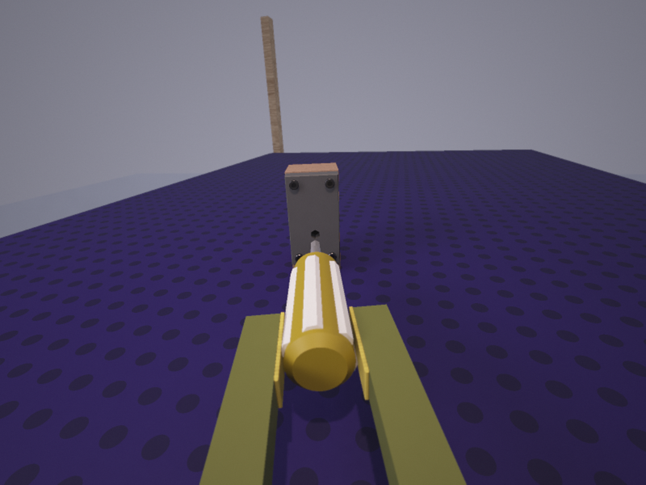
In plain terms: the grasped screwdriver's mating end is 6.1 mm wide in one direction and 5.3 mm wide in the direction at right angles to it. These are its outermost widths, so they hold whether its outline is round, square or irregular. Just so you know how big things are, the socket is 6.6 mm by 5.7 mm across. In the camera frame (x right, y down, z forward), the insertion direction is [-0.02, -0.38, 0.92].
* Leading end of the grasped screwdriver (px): x=315, y=244
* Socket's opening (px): x=315, y=234
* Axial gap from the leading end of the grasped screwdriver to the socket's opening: 12.6 mm
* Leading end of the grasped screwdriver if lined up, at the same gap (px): x=315, y=241
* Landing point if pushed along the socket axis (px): x=315, y=237

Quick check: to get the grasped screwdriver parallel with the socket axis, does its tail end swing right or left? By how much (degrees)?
1° left

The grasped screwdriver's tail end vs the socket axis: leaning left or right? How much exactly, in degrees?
1° right

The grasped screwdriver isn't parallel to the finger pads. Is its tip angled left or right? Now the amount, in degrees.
1° right

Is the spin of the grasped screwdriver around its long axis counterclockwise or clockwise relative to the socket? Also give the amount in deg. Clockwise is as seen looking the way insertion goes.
Hard to tell from this view: probably between 13° clockwise and 15° counterclockwise. I'd look again from closer, or from another side.

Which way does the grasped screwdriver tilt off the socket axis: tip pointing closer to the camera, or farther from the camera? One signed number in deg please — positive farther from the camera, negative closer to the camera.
2

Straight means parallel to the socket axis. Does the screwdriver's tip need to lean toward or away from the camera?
It needs to lean toward the camera.

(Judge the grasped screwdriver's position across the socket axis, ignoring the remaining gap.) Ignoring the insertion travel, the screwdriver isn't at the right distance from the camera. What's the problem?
It's too far from the camera.

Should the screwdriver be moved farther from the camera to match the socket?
No
